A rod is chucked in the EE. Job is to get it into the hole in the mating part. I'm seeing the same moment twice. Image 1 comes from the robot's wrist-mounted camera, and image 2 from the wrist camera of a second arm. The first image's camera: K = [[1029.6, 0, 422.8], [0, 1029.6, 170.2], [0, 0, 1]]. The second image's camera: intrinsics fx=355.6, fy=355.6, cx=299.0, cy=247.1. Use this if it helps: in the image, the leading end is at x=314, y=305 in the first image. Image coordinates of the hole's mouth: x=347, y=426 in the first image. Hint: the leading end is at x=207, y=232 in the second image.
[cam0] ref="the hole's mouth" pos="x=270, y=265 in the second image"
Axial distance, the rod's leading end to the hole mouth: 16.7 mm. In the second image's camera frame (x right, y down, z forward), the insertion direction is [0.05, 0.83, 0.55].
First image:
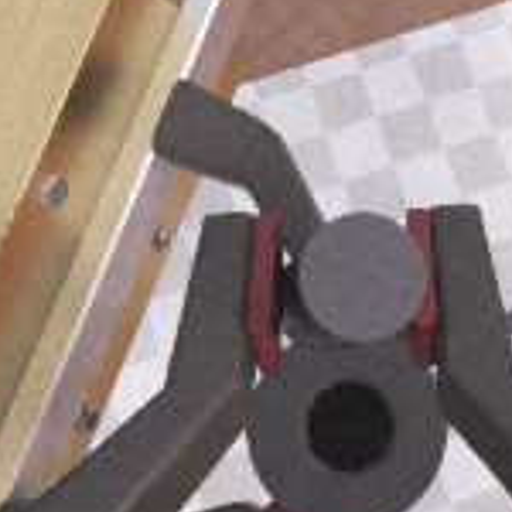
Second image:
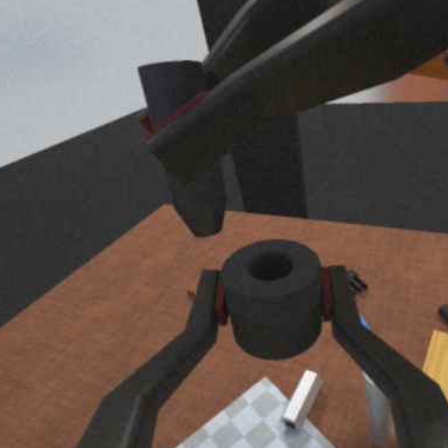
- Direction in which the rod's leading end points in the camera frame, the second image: [0.12, 0.92, 0.38]
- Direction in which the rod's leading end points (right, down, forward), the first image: [-0.23, 0.20, 0.95]
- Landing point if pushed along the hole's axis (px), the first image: x=323, y=316
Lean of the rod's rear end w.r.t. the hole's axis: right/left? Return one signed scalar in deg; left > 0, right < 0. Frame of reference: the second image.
1
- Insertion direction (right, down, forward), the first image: [-0.03, 0.22, 0.97]
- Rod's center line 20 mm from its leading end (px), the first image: x=339, y=290
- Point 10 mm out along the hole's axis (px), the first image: x=343, y=427
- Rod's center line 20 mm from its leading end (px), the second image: x=187, y=143
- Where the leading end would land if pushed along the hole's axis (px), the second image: x=220, y=287
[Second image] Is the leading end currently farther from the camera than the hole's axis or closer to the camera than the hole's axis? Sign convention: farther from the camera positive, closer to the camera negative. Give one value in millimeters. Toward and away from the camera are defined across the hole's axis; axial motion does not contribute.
-6.0
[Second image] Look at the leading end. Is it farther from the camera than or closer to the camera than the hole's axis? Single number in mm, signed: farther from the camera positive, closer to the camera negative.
-6.0
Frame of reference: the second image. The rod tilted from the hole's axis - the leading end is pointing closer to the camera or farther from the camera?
Closer
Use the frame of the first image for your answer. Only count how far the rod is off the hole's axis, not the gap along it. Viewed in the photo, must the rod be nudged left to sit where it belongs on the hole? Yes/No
No
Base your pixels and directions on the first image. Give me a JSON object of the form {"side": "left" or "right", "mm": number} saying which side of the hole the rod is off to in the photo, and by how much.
{"side": "left", "mm": 3.6}
